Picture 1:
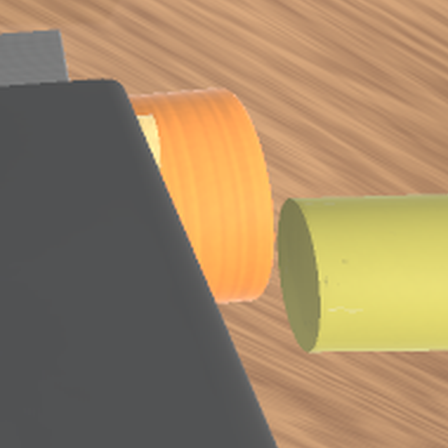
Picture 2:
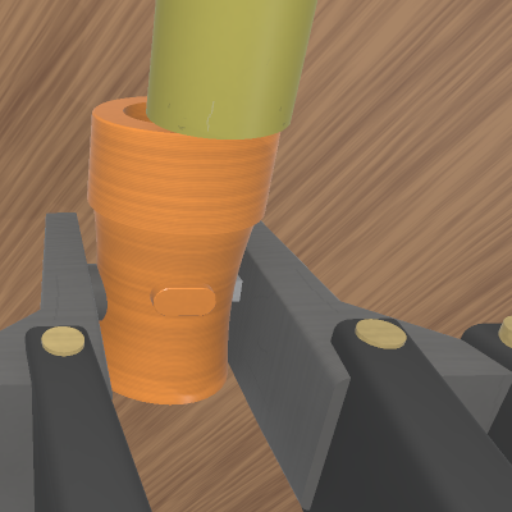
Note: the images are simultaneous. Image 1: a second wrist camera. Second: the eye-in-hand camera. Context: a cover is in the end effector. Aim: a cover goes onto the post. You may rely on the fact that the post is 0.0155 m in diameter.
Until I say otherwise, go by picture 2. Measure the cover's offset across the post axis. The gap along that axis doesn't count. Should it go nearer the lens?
Yes
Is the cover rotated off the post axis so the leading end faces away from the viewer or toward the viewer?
away
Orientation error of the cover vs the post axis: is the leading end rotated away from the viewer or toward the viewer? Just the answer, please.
away
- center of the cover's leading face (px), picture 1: [234, 191]
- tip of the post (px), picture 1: [297, 273]
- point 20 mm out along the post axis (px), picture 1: [104, 277]
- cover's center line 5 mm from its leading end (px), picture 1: [192, 195]
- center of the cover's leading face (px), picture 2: [184, 112]
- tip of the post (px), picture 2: [216, 113]
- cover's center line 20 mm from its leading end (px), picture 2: [167, 248]
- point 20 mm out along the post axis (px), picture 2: [193, 262]
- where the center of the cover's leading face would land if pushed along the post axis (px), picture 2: [187, 82]
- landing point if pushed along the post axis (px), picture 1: [269, 190]
